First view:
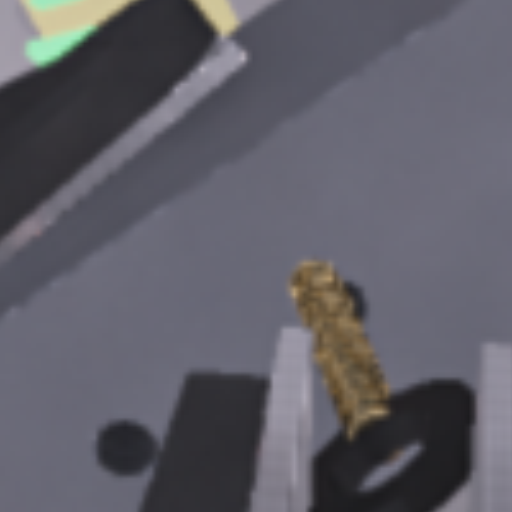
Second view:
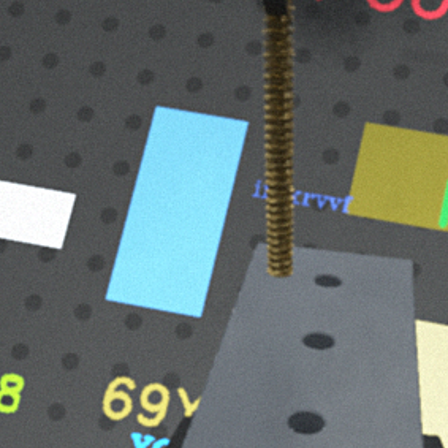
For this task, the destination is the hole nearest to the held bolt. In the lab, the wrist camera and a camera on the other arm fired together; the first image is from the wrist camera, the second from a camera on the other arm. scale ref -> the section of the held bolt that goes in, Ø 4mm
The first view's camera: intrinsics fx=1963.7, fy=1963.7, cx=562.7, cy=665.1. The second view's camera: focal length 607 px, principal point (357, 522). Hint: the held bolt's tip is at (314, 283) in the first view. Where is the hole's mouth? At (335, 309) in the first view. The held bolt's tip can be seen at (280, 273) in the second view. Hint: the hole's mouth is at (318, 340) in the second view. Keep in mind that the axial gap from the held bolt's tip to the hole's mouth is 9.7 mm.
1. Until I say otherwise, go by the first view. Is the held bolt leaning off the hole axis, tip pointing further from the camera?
yes
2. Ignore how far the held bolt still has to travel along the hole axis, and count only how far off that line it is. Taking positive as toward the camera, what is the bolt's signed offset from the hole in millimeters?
+6 mm
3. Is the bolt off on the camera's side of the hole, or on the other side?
the camera's side
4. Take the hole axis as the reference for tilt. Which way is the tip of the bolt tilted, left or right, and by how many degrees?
Left, 2 degrees
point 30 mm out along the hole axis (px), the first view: (380, 464)
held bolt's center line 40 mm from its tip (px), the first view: (400, 489)
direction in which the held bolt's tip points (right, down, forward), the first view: [-0.24, -0.47, 0.85]
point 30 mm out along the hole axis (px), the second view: (330, 122)
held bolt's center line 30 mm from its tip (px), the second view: (278, 12)
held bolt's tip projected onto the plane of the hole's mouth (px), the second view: (279, 332)
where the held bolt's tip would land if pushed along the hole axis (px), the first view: (302, 241)
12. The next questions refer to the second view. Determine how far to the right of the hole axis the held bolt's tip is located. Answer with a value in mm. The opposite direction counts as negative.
-6
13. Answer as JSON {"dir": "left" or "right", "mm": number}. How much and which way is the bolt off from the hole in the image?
{"dir": "left", "mm": 6}
